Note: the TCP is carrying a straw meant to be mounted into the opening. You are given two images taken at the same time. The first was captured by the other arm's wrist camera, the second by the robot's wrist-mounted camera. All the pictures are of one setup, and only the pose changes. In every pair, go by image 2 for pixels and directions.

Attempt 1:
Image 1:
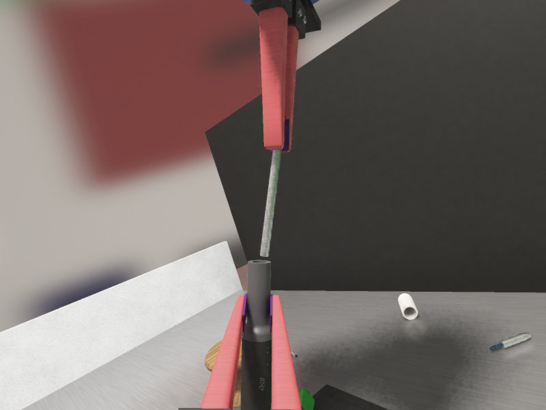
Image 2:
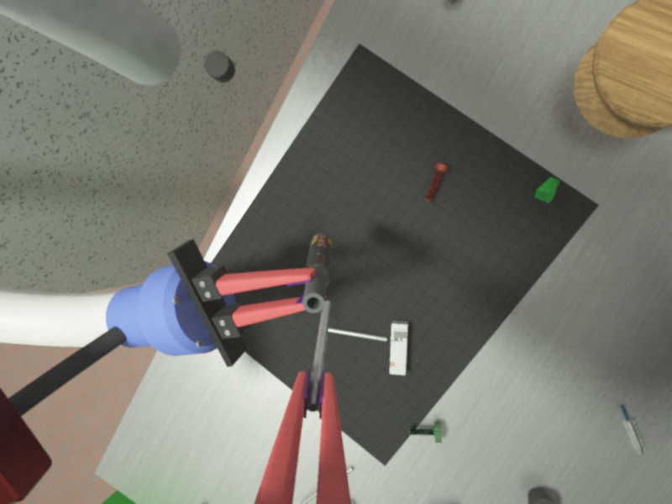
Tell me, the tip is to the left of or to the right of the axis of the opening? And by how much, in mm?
8 mm right

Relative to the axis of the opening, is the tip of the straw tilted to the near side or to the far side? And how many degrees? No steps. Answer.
8° to the near side

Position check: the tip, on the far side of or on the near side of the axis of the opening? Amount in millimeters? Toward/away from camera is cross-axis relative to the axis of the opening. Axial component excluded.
1 mm to the near side
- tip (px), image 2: (327, 304)
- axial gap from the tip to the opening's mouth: 2 mm

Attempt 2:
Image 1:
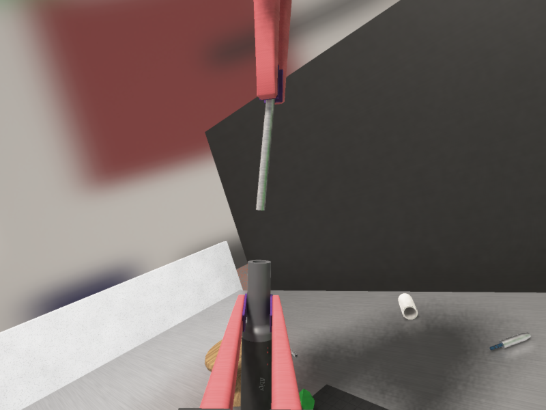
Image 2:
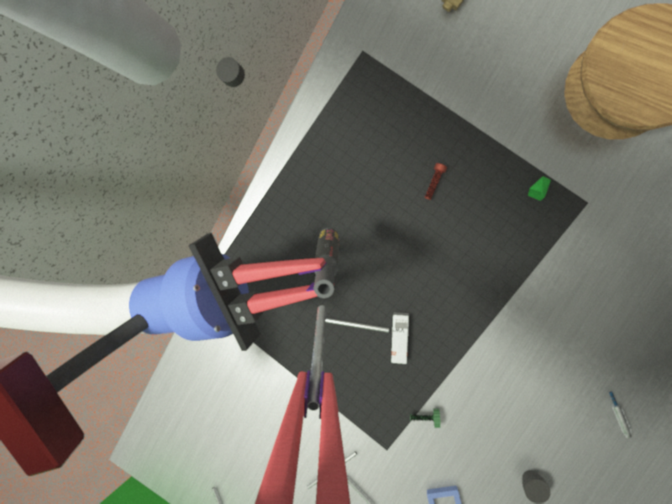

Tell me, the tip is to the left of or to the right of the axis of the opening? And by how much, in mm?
0 mm

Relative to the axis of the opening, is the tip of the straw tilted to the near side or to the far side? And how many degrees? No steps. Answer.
5° to the near side
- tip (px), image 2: (322, 309)
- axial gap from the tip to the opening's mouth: 27 mm

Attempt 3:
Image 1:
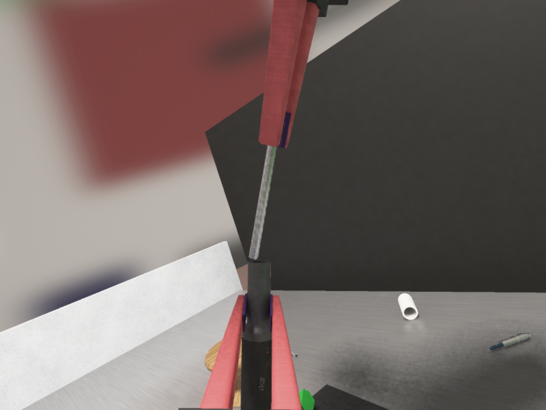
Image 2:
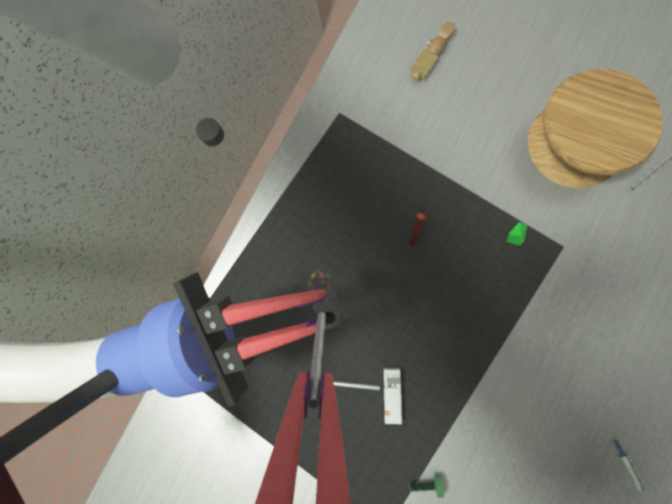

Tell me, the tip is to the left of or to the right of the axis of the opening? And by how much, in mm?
4 mm left

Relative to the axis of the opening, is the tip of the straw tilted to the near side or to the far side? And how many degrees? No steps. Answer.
10° to the near side

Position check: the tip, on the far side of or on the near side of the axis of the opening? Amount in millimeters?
3 mm to the near side
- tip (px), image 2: (321, 316)
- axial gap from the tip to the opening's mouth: 3 mm

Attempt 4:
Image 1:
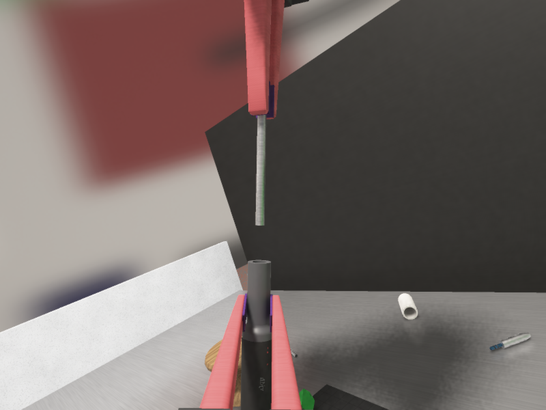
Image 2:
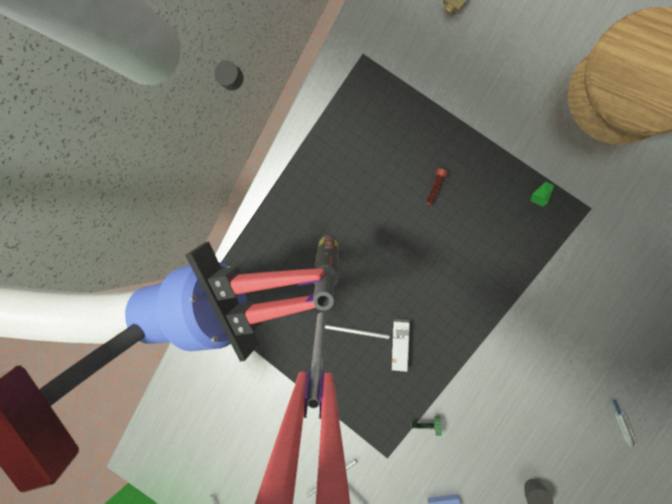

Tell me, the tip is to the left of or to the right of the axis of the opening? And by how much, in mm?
0 mm

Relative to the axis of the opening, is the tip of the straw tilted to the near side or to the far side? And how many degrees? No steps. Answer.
0°

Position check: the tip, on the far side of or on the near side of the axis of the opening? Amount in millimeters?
0 mm
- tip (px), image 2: (321, 316)
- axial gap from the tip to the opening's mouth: 19 mm
